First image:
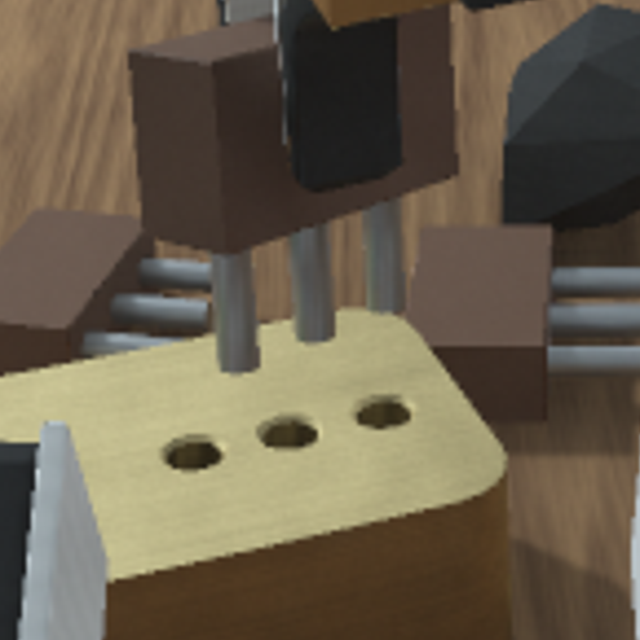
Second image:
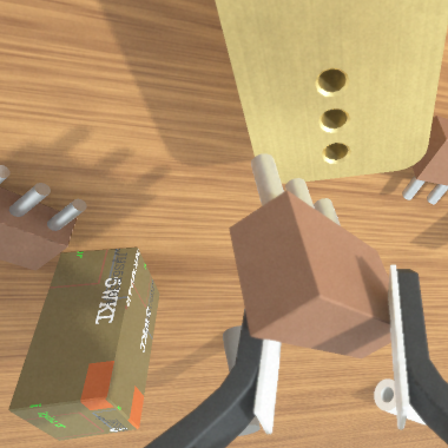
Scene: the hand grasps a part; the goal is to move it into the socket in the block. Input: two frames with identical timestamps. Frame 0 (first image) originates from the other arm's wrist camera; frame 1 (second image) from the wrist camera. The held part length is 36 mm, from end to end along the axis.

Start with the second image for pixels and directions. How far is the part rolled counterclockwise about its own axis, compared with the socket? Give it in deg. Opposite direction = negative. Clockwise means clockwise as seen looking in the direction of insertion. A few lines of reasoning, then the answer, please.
Across its leading end, its midline runs from [287, 189] to [302, 180]
Matched to the socket, that would run from [286, 187] to [304, 182]
So it's rolled about 30° counterclockwise
So: 30
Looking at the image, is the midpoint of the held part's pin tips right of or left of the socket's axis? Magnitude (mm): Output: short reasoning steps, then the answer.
Leading end at [295, 185], socket at [334, 120]
Gap along the axis ≈ 19.4 mm
Pushed straight in, it lands at [290, 128]
Its miss has a component of 44.8 px left
Scale that way ≈ 3.88 px/mm
Offset = 44.8 / 3.88 = 11.5 mm
So: left, 11.5 mm
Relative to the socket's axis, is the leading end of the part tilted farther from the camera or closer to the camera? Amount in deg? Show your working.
If it were straight, the part would be seen about 49° from end-on
It's seen about 52° from end-on
Its rear end leans 52 - 49 = 3° farther from the camera, so its leading end points closer to the camera
So: closer, 3 degrees
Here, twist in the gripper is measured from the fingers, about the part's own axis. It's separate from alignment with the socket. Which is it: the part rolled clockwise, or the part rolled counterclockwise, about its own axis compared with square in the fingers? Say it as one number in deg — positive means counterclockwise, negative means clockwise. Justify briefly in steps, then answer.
Across its leading end, its midline runs from [287, 189] to [302, 180]
Square in the fingers, that would run from [286, 187] to [304, 182]
So it's rolled about 29° counterclockwise
So: 29
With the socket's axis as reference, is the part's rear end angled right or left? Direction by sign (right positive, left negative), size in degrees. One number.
10
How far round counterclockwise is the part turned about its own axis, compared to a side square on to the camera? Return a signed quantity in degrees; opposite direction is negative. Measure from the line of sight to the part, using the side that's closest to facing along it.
24
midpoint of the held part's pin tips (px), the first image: [315, 336]
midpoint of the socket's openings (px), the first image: [289, 431]
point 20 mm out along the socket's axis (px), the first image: [277, 288]
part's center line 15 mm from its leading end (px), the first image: [306, 209]
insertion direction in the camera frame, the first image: [0.03, 0.93, 0.36]
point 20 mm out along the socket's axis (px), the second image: [345, 177]
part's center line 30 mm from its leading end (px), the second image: [334, 303]
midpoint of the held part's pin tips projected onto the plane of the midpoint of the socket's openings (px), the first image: [327, 478]
